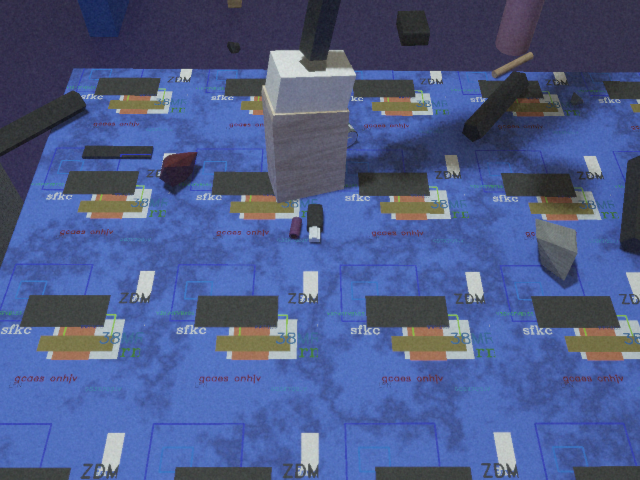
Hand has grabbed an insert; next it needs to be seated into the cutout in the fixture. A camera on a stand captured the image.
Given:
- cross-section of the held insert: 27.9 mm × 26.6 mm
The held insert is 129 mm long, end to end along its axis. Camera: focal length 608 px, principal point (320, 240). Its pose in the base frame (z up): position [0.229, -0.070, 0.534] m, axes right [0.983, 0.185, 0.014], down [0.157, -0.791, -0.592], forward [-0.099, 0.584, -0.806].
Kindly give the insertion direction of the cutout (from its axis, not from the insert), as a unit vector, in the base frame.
[-0.16, -0.08, -0.98]

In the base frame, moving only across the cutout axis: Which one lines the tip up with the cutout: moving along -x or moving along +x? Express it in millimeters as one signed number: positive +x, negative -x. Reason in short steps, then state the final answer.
Move right ≈ 2.1 mm, along [0.98, 0.06, -0.16]
Move farther from the camera ≈ -5.9 mm, along [-0.07, 0.99, -0.07]
x: 2.1 × 0.98 + -5.9 × -0.07 = 2.5 mm
Answer: 2.5

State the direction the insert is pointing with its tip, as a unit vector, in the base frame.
[-0.17, -0.06, -0.98]

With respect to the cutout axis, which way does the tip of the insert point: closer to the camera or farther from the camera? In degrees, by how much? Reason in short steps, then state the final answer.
Tip at (313, 53)
50 mm back along its center line: (324, 6)
If it were straight, that would be at (323, 5)
The difference has a component of 0.7 px closer to the camera
At about 0.59 px/mm, that's 0.7 / 0.59 = 1.2 mm
Its rear end leans asin(1.2 / 50) = 1° that way, so its tip points farther from the camera
Answer: farther, 1°

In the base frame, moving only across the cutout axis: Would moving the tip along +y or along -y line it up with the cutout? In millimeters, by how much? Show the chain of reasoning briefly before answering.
Move right ≈ 2.1 mm, along [0.98, 0.06, -0.16]
Move farther from the camera ≈ -5.9 mm, along [-0.07, 0.99, -0.07]
y: 2.1 × 0.06 + -5.9 × 0.99 = -5.7 mm
Answer: -y, 5.7 mm

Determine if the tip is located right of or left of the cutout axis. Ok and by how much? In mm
left, 2.1 mm

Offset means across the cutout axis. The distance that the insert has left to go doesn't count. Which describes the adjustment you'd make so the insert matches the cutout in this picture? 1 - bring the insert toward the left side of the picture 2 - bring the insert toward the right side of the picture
2

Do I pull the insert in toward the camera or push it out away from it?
Pull it in toward the camera, 5.9 mm.

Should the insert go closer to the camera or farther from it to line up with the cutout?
Closer
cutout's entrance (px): (313, 63)
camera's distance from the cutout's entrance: 60.3 cm
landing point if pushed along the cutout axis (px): (312, 59)
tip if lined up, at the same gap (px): (315, 57)
